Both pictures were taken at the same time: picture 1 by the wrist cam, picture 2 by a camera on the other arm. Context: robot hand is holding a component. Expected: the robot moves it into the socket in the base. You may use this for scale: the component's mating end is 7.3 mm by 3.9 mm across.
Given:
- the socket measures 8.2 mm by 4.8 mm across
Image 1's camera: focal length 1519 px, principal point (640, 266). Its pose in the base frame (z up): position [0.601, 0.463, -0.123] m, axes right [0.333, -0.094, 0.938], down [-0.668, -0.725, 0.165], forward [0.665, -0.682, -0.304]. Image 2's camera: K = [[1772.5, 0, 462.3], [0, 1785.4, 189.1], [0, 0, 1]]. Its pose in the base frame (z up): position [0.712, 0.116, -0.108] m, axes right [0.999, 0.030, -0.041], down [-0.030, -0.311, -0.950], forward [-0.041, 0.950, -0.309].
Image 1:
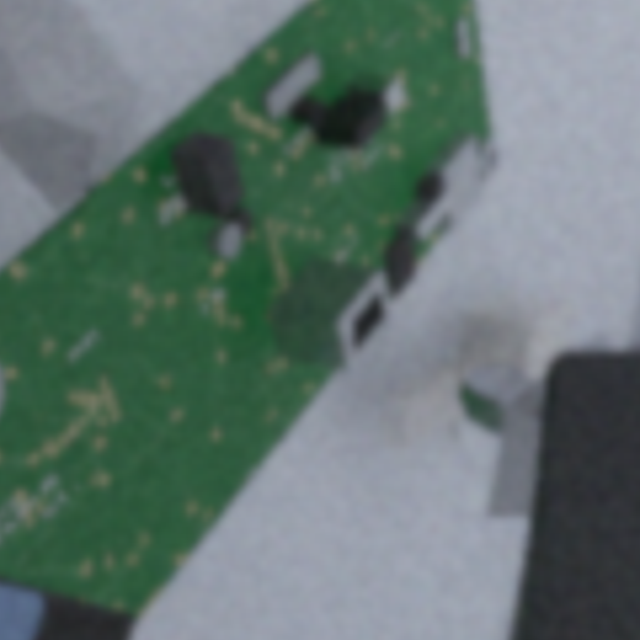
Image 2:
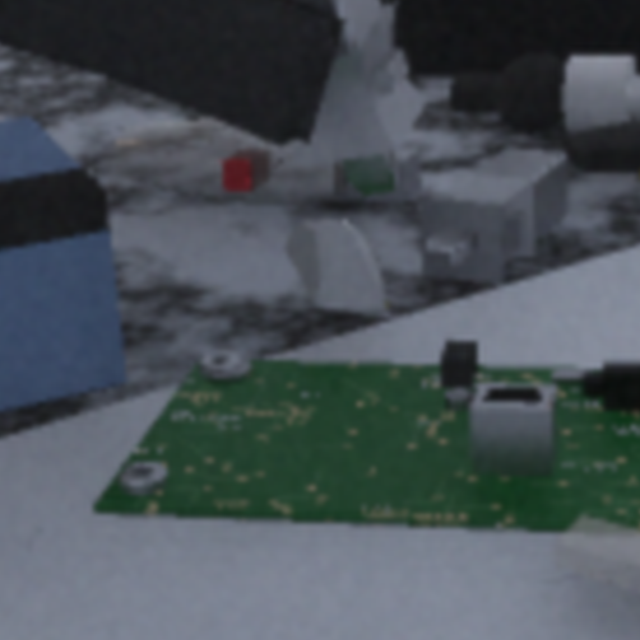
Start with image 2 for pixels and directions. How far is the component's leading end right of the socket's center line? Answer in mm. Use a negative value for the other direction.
-16.9
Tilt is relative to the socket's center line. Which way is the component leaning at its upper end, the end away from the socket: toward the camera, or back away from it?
Toward the camera
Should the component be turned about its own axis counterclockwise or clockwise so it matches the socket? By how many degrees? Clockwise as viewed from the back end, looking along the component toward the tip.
Unclear from this view: somewhere between 1° counterclockwise and 31° counterclockwise. A closer look or another angle would help.
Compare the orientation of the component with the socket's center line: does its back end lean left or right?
Left
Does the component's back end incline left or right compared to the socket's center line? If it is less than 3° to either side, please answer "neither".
Left
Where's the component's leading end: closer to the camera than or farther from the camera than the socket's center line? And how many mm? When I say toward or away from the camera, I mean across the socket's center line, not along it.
Farther, 16.1 mm
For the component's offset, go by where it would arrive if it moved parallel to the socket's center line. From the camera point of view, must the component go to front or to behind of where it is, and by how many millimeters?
To front, 16.1 mm
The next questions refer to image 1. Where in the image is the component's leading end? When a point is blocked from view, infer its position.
(472, 379)
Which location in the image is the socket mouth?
(368, 320)
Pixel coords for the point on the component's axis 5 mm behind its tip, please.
(511, 402)
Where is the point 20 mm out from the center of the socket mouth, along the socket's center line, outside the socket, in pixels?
(519, 350)
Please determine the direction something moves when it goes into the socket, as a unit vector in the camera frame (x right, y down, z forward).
[-0.94, -0.16, 0.30]
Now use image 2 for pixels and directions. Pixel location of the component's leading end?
(381, 189)
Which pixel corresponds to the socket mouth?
(513, 394)
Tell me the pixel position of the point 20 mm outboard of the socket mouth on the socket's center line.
(508, 255)
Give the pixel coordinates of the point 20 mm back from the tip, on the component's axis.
(334, 62)
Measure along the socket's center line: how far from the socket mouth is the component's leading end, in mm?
24.7 mm
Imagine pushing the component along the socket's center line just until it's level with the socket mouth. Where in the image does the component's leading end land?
(390, 353)
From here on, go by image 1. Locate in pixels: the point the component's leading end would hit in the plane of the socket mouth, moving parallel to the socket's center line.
(262, 335)
